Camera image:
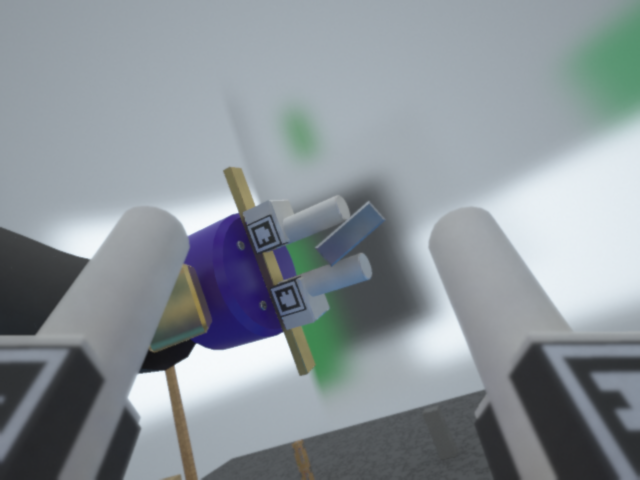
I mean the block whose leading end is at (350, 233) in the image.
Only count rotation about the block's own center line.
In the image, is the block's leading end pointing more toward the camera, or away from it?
Toward

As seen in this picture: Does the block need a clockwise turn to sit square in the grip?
Yes

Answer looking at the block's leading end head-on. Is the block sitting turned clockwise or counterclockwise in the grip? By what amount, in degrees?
Counterclockwise, 20 degrees

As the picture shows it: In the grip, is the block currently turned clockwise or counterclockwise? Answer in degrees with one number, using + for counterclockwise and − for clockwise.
20

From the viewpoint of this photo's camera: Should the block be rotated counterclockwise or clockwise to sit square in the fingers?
Clockwise
